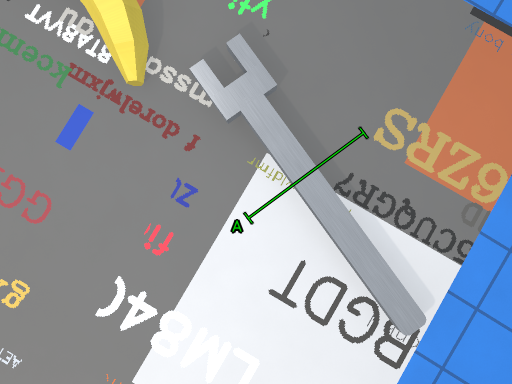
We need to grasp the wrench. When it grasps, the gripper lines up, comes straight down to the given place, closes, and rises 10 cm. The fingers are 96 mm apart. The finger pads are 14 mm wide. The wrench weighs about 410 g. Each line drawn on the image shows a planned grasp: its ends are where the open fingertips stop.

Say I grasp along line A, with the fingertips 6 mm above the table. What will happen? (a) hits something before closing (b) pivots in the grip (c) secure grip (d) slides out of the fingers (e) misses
c
